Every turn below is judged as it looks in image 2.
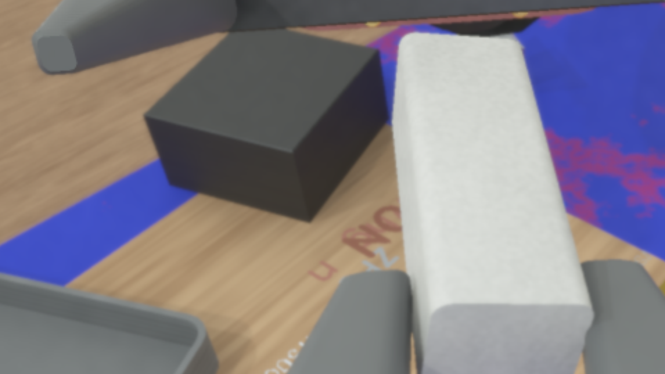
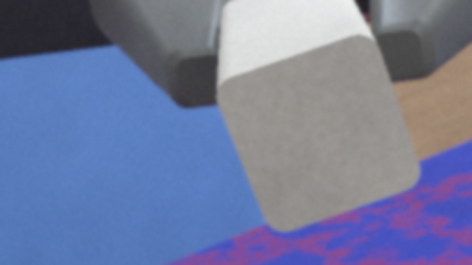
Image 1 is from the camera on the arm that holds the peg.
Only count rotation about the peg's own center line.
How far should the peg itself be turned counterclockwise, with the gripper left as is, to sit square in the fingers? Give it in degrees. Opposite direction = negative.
-11
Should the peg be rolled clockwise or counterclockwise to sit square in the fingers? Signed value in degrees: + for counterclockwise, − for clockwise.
-11
